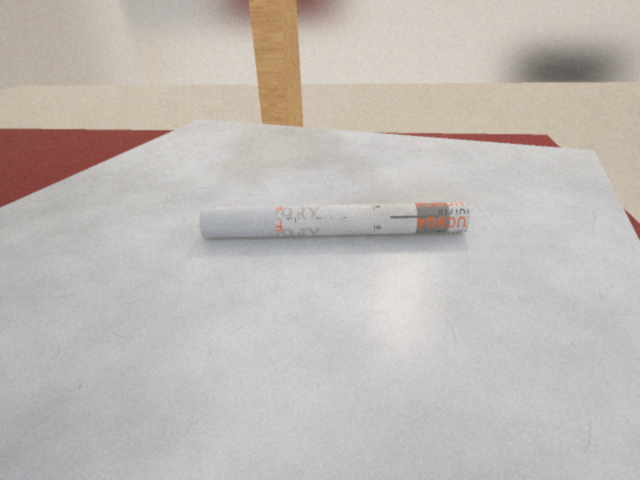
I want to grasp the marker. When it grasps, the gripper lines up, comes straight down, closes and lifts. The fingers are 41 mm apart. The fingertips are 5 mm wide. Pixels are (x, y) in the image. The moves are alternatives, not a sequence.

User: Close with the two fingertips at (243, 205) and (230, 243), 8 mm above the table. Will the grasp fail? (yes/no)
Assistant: no

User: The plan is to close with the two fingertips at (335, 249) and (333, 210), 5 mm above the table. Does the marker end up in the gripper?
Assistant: Yes.

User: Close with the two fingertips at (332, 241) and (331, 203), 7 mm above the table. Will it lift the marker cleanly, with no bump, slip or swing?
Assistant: Yes.

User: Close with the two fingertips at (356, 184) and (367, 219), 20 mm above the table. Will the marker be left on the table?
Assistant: Yes.

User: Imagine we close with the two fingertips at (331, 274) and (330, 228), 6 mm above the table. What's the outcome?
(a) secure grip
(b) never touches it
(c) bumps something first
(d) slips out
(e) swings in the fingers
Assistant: c

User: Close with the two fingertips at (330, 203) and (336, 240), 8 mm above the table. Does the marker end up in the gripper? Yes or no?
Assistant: Yes

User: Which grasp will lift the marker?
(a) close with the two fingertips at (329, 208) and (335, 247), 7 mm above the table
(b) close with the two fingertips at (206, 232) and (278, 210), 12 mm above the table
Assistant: (a)

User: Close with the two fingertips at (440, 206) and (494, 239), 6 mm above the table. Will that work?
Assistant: No.
